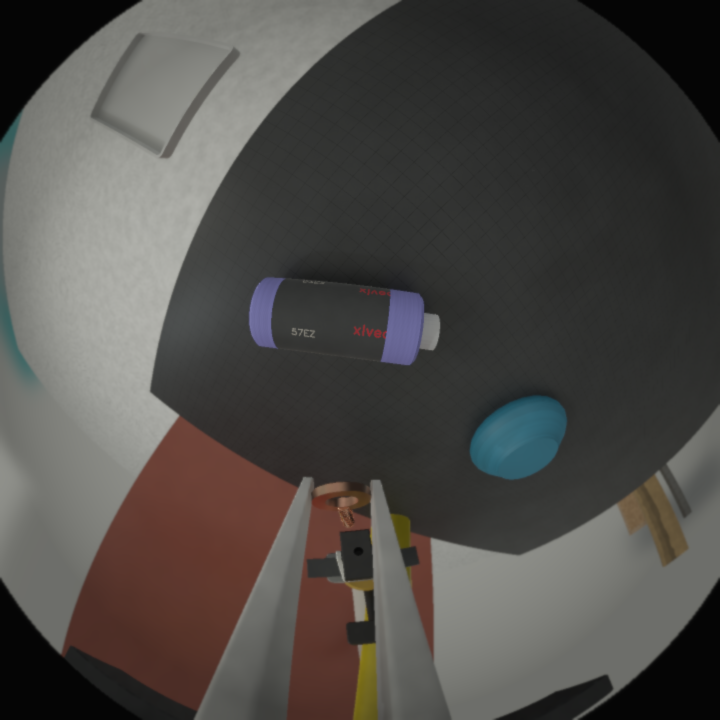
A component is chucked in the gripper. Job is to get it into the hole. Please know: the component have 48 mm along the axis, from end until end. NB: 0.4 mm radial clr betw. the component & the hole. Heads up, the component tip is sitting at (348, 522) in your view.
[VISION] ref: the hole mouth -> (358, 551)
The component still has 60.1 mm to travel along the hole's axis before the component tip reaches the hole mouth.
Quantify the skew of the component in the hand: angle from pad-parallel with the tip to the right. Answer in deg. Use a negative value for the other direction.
4
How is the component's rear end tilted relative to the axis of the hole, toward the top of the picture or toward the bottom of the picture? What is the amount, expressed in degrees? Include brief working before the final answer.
Tip at (348, 522)
30 mm back along its center line: (343, 503)
If it were straight, that would be at (346, 503)
The difference has a component of 0.4 px toward the bottom of the picture
At about 2.32 px/mm, that's 0.4 / 2.32 = 0.2 mm
Its rear end leans asin(0.2 / 30) = 0° that way
Answer: 0 degrees
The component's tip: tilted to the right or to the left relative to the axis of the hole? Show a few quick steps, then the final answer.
Tip at (348, 522)
30 mm back along its center line: (343, 503)
If it were straight, that would be at (346, 503)
The difference has a component of 2.8 px to the left
At about 2.57 px/mm, that's 2.8 / 2.57 = 1.1 mm
Its rear end leans asin(1.1 / 30) = 2° that way, so its tip points to the right
Answer: right
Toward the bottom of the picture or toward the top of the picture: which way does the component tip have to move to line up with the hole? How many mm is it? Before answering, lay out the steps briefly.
Tip at (348, 522), hole at (358, 551)
Gap along the axis ≈ 60.1 mm
Pushed straight in, it lands at (351, 543)
Its miss has a component of 8.1 px toward the top of the picture
Scale that way ≈ 1.33 px/mm
Offset = 8.1 / 1.33 = 6.1 mm
Answer: down, 6.1 mm
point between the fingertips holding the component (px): (342, 483)
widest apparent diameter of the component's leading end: 12 px
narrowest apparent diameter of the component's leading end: 11 px
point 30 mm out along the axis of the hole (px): (358, 544)
